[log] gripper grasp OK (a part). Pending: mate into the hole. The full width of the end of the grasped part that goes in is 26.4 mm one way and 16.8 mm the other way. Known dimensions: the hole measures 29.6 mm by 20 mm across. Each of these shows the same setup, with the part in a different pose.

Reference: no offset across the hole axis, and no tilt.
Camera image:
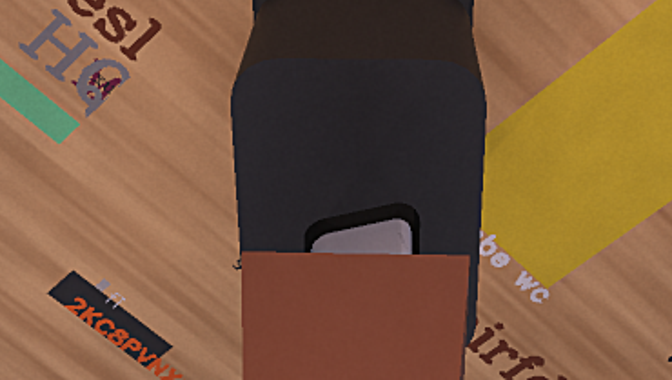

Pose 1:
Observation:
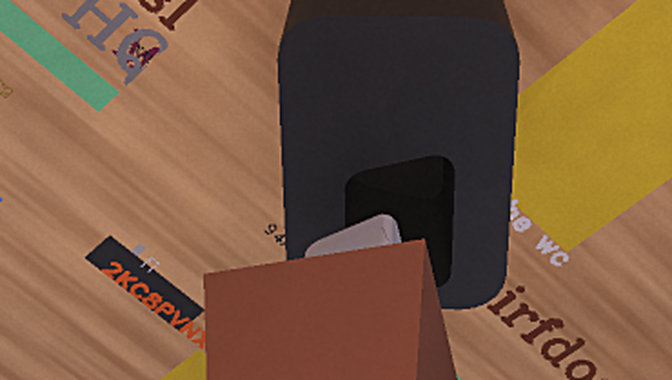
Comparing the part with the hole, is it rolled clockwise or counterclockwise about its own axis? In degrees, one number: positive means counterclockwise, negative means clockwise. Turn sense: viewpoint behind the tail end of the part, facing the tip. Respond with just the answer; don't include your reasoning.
12
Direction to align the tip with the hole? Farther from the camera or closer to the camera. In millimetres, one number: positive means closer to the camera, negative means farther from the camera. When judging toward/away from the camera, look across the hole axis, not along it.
3

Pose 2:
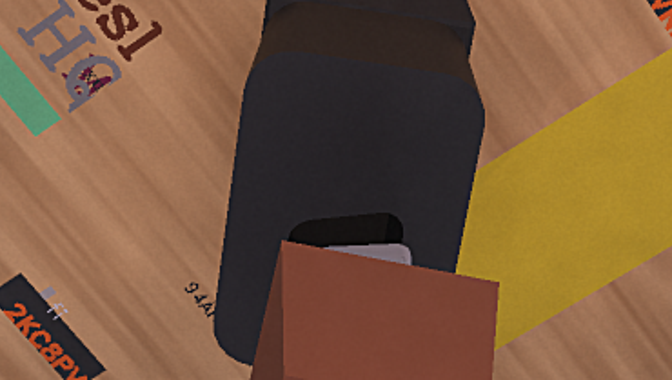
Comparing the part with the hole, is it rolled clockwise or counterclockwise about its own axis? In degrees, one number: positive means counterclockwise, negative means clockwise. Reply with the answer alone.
-4
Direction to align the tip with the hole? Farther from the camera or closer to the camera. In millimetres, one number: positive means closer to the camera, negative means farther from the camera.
1

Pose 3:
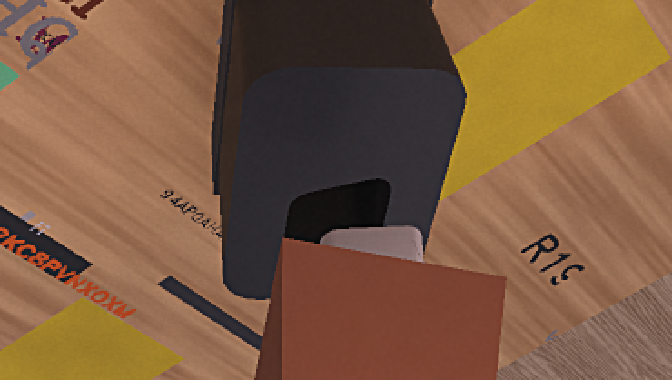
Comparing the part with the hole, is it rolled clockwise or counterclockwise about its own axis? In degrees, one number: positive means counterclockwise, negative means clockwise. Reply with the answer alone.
-3
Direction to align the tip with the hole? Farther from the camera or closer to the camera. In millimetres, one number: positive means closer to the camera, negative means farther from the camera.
-12

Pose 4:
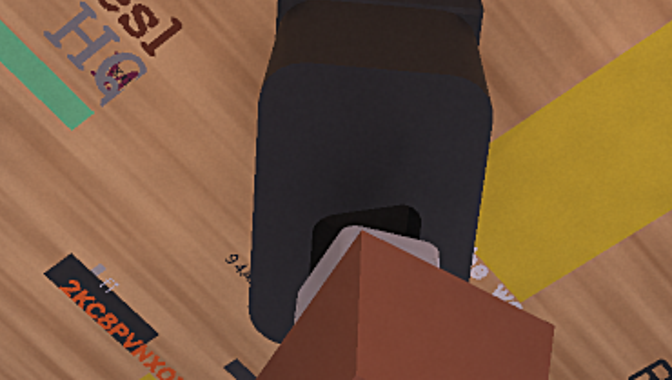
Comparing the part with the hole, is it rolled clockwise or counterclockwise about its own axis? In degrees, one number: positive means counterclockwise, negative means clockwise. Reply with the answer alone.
-25
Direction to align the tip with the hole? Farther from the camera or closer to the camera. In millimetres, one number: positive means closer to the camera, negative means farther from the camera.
-7

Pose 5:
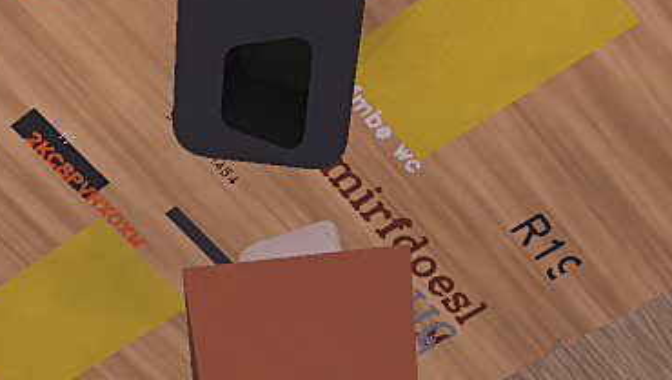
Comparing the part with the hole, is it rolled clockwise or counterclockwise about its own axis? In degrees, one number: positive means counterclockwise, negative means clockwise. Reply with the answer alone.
7
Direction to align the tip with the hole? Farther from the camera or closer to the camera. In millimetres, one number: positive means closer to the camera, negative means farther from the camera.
4
